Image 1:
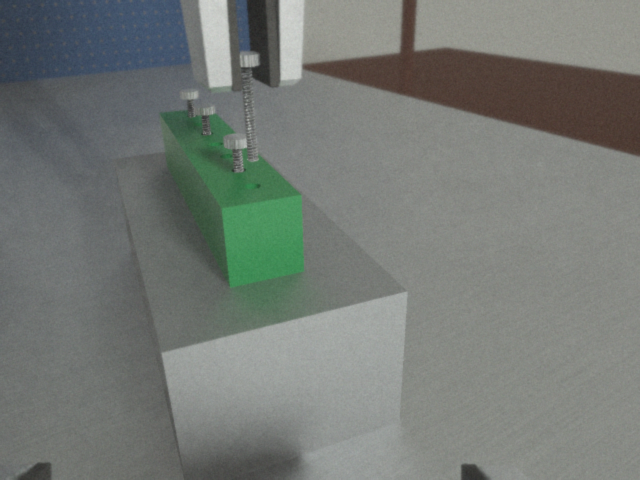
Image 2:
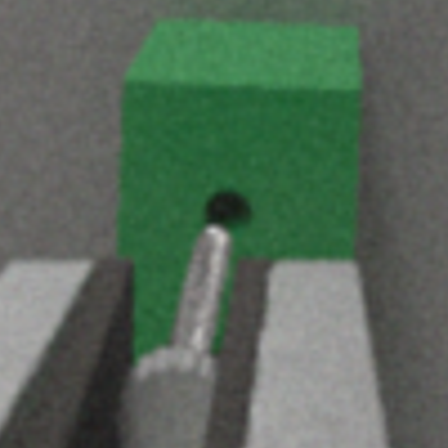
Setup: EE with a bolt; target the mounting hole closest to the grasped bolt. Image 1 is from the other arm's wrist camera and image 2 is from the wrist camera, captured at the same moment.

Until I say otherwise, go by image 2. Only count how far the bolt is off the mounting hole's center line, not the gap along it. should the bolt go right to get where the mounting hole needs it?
yes
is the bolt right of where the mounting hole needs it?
no
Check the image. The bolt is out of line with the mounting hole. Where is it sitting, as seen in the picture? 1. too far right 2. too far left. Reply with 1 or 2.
2
